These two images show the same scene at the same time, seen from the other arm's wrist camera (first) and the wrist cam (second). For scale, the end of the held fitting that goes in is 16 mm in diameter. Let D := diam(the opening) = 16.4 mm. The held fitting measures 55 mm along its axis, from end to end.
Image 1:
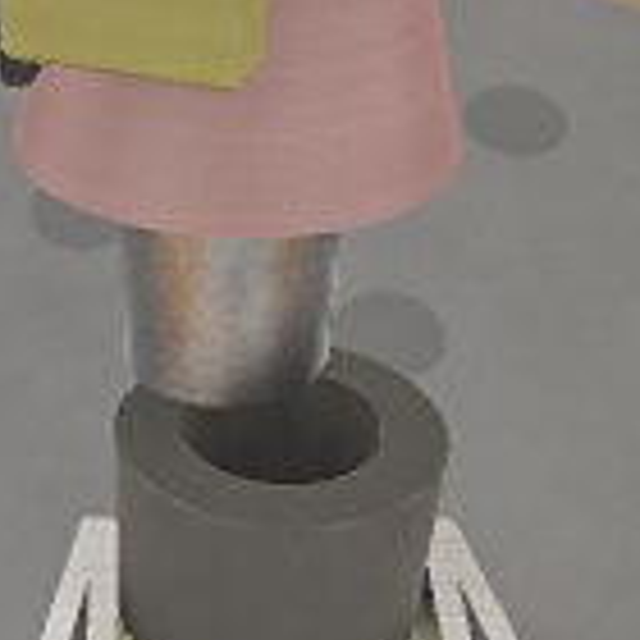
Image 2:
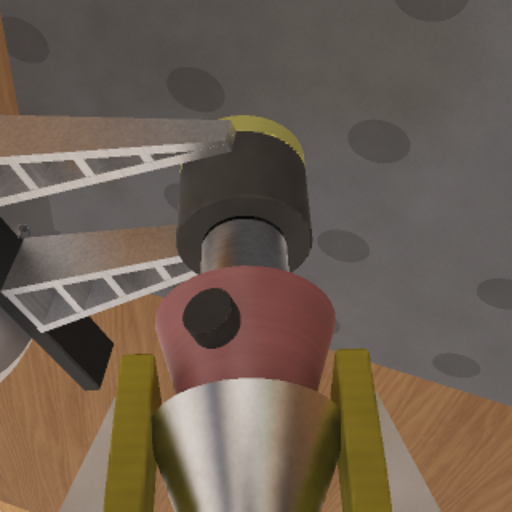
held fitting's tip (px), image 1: [224, 355]
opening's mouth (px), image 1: [281, 423]
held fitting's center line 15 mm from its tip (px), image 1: [233, 172]
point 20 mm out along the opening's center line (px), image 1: [302, 185]
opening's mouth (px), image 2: [244, 244]
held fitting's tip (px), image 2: [244, 246]
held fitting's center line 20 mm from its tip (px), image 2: [245, 336]
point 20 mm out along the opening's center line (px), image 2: [245, 329]
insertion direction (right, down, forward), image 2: [-0.03, -0.64, 0.76]
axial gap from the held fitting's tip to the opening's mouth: 0.5 cm
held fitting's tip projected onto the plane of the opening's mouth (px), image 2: [244, 226]
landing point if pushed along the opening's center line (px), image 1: [221, 410]

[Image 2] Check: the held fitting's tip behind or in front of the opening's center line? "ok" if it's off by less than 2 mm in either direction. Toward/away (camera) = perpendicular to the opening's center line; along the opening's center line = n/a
in front

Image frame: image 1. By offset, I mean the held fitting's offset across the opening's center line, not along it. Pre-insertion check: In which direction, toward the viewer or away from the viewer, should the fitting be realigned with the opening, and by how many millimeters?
Toward the viewer, 1 mm

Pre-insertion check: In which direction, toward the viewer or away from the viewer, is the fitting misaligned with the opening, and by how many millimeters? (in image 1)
Away from the viewer, 1 mm
